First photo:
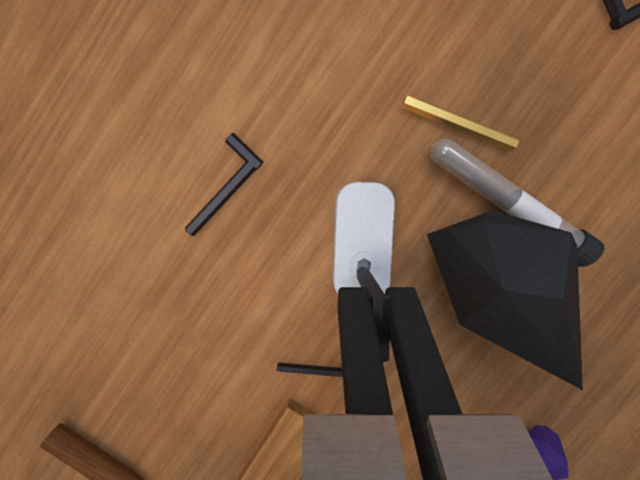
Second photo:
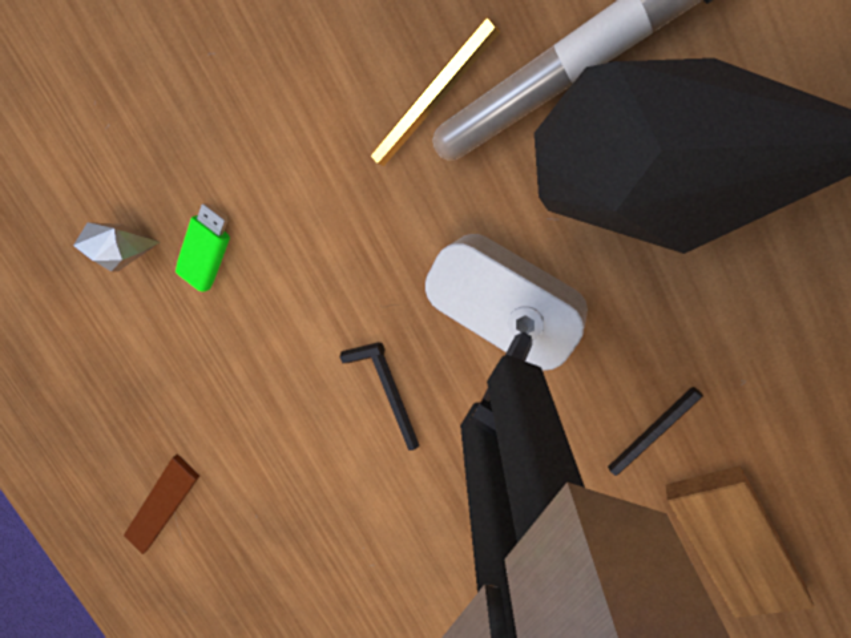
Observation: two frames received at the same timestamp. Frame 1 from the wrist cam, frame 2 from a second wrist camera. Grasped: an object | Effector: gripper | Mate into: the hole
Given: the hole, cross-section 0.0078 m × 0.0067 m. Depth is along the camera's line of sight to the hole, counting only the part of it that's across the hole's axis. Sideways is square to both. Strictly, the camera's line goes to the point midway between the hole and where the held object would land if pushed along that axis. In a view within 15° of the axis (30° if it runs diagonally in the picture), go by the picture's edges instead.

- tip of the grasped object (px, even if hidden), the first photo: (362, 273)
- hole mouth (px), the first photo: (364, 265)
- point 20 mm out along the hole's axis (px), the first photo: (369, 273)
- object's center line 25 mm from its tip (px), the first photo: (369, 286)
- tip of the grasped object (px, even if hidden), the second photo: (523, 340)
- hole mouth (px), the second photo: (525, 325)
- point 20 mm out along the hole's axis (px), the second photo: (514, 345)
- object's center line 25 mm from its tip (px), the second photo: (509, 370)
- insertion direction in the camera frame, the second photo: [0.36, -0.33, 0.87]
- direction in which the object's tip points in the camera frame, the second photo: [0.36, -0.34, 0.87]
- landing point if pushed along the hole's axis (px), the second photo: (527, 331)
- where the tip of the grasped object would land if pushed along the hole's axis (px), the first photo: (360, 269)
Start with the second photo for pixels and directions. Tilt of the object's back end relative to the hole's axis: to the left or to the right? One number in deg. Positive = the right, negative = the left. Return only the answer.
1
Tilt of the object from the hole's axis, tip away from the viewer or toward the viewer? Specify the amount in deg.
0°
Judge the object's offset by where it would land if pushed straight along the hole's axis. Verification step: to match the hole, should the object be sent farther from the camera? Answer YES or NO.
NO
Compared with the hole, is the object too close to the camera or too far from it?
Too far
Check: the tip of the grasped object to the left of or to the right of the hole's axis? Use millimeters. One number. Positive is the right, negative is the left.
1.9
